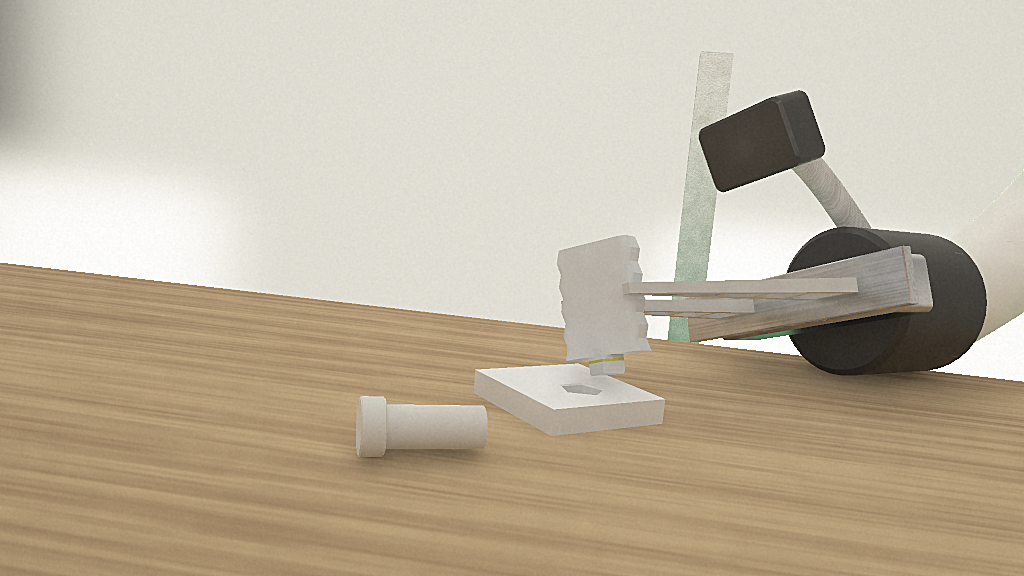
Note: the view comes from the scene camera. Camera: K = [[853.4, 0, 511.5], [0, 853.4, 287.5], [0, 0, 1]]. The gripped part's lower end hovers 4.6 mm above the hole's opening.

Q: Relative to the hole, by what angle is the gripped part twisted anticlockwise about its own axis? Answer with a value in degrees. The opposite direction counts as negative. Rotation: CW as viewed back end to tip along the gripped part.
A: 17
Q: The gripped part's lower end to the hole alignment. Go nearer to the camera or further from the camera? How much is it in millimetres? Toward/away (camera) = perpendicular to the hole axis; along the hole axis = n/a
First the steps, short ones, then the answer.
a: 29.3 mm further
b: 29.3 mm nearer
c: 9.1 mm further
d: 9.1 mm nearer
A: Tip at (609, 374), hole at (582, 388)
Gap along the axis ≈ 4.6 mm
Pushed straight in, it lands at (608, 385)
Its miss has a component of 5.9 px further from the camera
Scale that way ≈ 0.65 px/mm
Offset = 5.9 / 0.65 = 9.1 mm
Final answer: d
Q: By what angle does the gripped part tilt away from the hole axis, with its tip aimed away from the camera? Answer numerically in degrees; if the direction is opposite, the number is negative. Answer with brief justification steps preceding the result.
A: If it were straight, the gripped part would be seen about 77° from end-on
It's seen about 93° from end-on
Its back end leans 93 - 77 = 16° further from the camera, so its tip points nearer to the camera
Final answer: -16
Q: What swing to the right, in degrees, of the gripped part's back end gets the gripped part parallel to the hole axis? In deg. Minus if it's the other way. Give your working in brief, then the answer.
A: Tip at (609, 374)
50 mm back along its center line: (596, 246)
If it were straight, that would be at (623, 244)
The difference has a component of 26.4 px to the left
At about 2.62 px/mm, that's 26.4 / 2.62 = 10.1 mm
Its back end leans asin(10.1 / 50) = 12° that way, so its tip points to the right
Final answer: 12
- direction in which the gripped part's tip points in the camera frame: [0.08, 0.98, -0.16]
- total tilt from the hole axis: 20°
